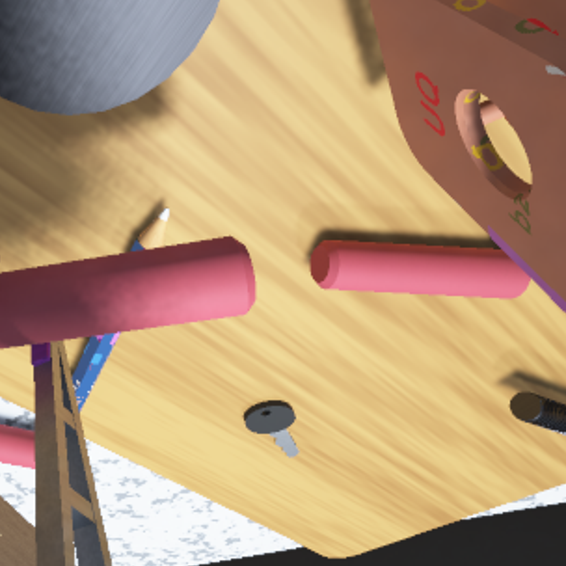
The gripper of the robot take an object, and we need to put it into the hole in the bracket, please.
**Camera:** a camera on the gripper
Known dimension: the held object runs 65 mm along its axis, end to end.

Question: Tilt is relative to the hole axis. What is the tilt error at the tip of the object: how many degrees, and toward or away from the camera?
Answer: 14° away from the camera

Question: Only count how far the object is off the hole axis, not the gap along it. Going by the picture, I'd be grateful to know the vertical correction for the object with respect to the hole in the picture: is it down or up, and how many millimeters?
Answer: Up, 5.0 mm

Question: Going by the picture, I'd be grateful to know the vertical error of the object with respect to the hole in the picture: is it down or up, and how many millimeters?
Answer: Down, 5.0 mm

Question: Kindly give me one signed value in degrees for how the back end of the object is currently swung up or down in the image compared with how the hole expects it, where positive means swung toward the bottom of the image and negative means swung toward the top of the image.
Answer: -14°

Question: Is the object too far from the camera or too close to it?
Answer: Too far from the camera, by 4.3 mm.
